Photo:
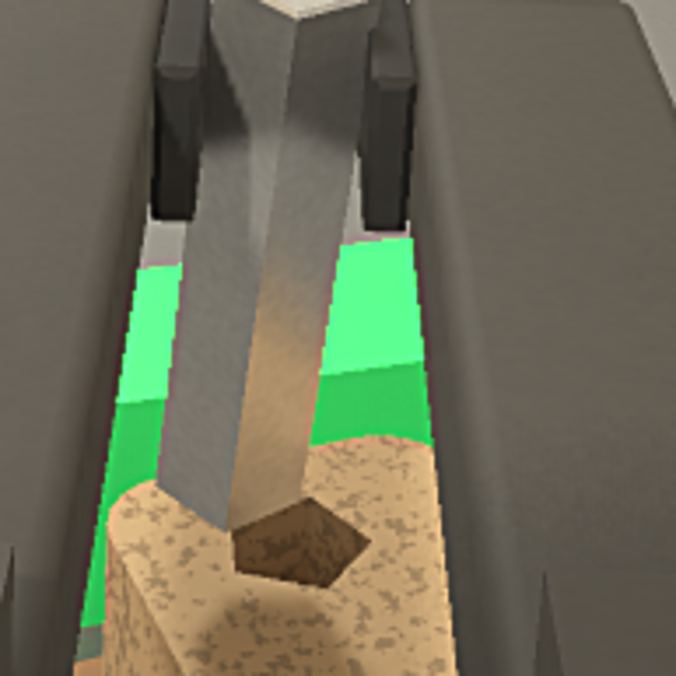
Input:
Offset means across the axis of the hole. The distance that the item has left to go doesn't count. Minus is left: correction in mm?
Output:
4.6 mm
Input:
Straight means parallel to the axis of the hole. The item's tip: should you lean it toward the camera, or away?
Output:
toward
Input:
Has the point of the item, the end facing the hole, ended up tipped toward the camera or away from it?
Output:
Away from it
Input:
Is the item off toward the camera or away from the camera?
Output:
toward the camera
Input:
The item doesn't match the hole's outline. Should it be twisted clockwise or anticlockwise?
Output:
anticlockwise
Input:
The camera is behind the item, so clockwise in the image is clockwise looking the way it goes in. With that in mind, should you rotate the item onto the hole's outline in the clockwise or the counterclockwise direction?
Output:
Rotate it in the counterclockwise direction.
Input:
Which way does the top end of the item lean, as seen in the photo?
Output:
Right
